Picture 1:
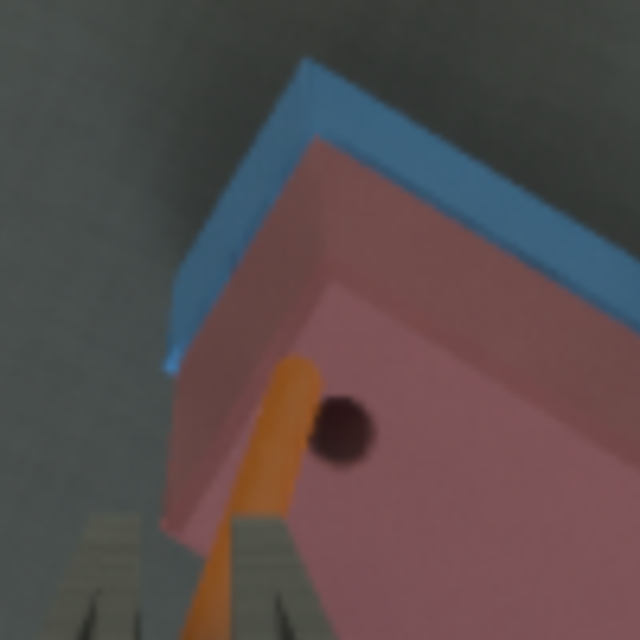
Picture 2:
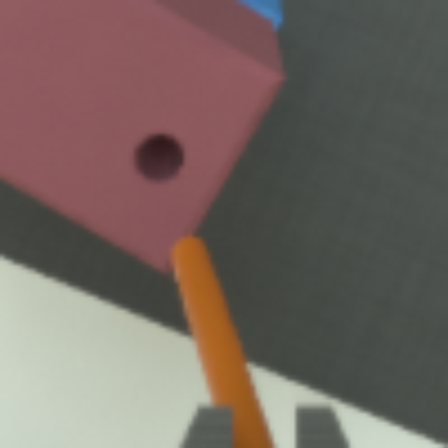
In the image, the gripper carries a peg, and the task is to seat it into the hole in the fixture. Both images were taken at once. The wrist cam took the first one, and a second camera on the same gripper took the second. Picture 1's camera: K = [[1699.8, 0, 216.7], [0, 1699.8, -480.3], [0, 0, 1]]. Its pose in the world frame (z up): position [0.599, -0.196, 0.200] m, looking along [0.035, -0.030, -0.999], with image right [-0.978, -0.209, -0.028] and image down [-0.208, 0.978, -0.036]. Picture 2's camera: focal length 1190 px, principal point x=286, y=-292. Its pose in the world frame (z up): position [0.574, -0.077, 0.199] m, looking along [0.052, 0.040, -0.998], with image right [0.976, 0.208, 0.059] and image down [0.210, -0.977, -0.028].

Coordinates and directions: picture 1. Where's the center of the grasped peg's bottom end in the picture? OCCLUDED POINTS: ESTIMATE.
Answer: x=297, y=378

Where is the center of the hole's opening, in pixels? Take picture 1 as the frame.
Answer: x=339, y=431

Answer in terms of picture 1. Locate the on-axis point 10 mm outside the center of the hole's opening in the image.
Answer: x=345, y=496

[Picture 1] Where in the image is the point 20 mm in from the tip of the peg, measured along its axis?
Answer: x=256, y=510

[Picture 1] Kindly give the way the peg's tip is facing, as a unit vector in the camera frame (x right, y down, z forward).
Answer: [0.19, 0.05, 0.98]

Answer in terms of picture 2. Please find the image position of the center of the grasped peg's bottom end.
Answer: x=188, y=252

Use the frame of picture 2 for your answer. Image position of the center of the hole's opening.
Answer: x=159, y=159

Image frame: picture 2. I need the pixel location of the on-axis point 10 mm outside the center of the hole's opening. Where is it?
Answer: x=155, y=191

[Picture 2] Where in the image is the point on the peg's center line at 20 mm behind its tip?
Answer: x=216, y=341

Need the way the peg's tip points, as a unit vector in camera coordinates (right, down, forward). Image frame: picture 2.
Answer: [-0.22, 0.01, 0.98]

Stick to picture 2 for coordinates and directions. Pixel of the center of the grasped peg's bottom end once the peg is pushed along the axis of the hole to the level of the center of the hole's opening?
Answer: x=189, y=224

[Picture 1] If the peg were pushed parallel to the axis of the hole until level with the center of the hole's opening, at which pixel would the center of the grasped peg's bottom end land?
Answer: x=296, y=336

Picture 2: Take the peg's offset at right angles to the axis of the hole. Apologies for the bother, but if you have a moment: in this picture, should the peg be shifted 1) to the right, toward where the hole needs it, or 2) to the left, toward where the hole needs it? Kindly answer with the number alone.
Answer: 2

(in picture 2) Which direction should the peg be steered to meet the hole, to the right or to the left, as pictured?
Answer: It should be steered to the left.

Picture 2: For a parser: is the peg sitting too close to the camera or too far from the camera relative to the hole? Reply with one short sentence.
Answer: It is too far from the camera.

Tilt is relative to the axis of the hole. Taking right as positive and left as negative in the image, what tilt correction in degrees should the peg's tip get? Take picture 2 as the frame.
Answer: 9.2°

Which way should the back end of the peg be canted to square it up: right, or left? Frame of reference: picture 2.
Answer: It should be canted left.

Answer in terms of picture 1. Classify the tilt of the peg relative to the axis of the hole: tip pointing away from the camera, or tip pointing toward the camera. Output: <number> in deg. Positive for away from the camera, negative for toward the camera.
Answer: 1.5
